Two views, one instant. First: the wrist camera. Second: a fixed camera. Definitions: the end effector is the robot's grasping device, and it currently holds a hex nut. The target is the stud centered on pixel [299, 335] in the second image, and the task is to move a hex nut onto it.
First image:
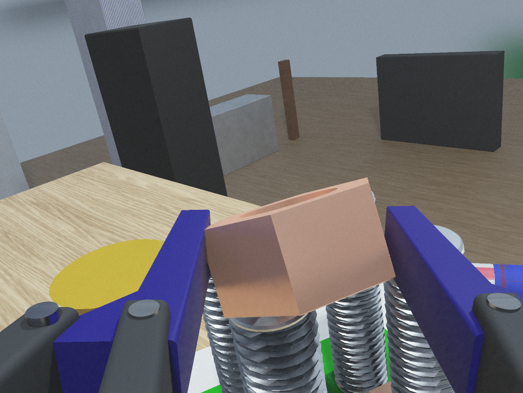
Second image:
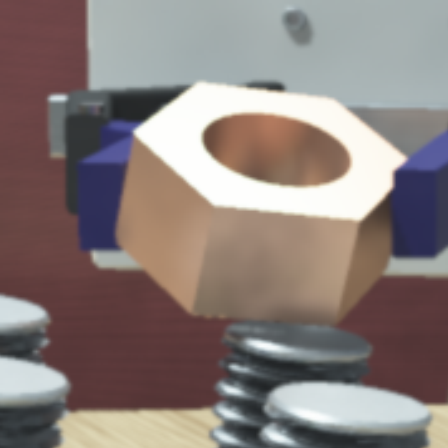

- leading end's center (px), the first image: (312,285)
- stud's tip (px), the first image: (269,299)
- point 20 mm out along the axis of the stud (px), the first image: (257,233)
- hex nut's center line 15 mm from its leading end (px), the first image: (294,224)
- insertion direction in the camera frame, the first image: [0.16, 0.91, 0.39]
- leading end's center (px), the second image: (253,256)
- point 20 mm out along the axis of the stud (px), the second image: (317,212)
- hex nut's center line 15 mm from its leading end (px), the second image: (270,177)
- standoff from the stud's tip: 9.5 mm
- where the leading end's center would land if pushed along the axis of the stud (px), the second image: (245,313)
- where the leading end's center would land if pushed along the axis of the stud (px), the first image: (316,317)
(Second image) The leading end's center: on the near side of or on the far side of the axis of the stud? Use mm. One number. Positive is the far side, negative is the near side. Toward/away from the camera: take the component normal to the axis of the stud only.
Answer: 12.5
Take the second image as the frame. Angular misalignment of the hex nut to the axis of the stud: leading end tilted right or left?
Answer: left
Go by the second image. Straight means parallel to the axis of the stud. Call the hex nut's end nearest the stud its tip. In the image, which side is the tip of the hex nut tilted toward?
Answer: Left
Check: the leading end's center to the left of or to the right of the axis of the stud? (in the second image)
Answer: left
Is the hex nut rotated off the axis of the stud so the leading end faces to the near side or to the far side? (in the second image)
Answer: far side
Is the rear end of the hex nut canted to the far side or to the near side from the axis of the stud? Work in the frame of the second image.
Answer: near side
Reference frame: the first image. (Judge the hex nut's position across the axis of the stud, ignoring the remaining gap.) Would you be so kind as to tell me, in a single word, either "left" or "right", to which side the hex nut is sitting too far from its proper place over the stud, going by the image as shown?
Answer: right
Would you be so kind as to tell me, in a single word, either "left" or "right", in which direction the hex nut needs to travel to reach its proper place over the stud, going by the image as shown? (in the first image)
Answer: left
